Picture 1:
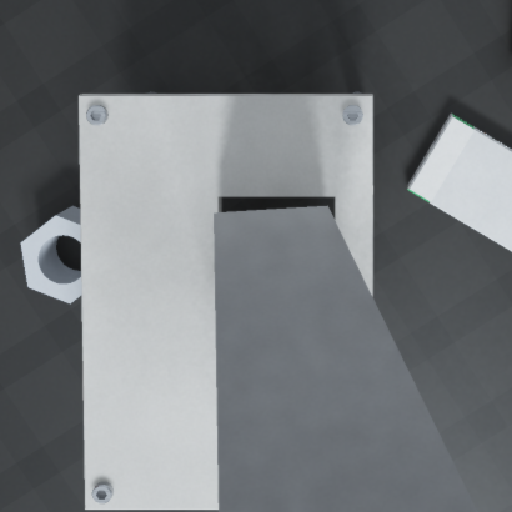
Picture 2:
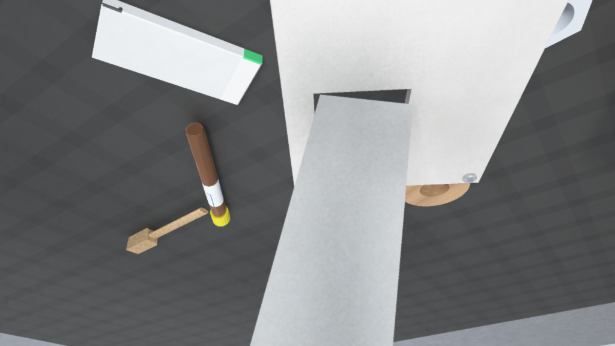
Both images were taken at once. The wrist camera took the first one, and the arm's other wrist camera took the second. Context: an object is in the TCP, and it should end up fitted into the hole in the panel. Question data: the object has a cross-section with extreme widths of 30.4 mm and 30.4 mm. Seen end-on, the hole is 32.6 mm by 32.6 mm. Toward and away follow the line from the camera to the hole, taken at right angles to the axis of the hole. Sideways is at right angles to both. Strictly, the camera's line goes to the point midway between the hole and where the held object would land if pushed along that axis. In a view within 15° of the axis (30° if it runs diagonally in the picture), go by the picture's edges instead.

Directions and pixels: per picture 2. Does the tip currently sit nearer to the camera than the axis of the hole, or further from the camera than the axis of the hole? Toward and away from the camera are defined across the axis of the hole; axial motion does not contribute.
nearer
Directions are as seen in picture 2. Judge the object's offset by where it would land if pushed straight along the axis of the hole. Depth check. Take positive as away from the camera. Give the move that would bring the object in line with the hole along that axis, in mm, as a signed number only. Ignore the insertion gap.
+0.7
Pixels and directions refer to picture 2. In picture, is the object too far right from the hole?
Yes
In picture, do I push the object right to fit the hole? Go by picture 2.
No
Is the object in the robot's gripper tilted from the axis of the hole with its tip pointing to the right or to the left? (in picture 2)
right
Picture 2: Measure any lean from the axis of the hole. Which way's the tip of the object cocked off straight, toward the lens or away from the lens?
Away
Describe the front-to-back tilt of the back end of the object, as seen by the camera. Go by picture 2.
Leaning toward the camera
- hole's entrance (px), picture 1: (276, 255)
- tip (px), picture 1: (272, 263)
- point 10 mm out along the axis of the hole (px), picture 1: (271, 266)
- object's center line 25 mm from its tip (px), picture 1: (280, 305)
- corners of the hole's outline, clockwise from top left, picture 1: (217, 196), (335, 196), (335, 312), (218, 312)
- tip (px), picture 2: (363, 132)
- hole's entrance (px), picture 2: (359, 123)
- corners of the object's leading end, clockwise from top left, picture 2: (320, 94), (412, 104), (401, 165), (321, 155)
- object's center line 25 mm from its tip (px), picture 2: (353, 187)
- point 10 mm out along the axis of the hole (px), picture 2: (362, 145)
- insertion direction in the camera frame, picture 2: [-0.02, -0.83, 0.56]
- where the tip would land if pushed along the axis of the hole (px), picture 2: (361, 121)
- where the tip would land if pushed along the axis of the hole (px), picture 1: (274, 257)
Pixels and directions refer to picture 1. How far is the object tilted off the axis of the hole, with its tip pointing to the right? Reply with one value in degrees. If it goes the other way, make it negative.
-14
